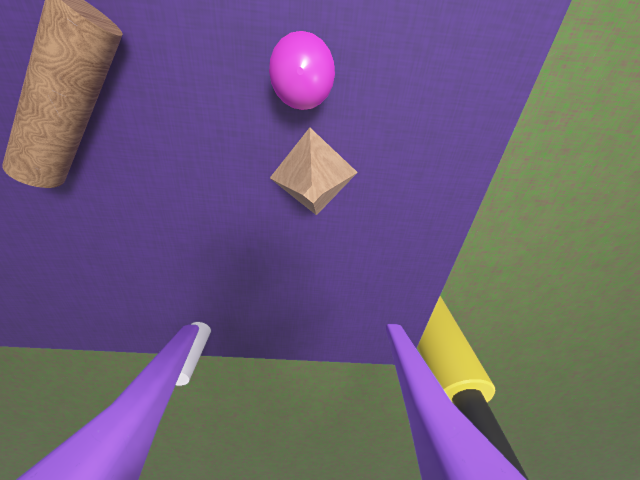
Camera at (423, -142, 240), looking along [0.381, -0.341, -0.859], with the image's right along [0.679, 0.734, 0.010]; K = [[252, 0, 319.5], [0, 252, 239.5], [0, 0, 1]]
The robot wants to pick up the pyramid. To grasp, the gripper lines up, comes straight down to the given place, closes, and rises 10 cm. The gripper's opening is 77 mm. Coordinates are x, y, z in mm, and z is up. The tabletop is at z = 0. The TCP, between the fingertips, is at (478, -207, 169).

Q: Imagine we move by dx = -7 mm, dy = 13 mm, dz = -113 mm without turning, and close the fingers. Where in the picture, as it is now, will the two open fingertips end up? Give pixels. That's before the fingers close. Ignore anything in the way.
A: (260, 195) and (360, 196)

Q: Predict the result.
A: The fingers miss it, and close on air.
